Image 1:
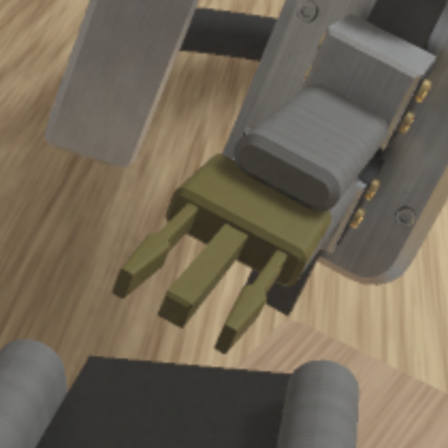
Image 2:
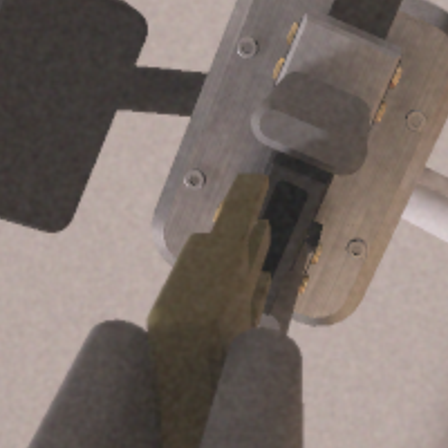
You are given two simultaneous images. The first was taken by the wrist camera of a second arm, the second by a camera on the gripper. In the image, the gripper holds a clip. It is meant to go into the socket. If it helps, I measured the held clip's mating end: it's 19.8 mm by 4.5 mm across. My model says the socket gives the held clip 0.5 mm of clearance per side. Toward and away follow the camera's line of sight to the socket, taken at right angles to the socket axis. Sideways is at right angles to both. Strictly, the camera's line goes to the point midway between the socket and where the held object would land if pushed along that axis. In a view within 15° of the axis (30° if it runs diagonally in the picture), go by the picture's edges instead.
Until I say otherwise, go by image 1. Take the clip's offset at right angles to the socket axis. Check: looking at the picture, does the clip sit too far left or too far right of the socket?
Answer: Too far left
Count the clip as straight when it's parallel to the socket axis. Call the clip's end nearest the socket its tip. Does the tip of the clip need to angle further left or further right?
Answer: Further right
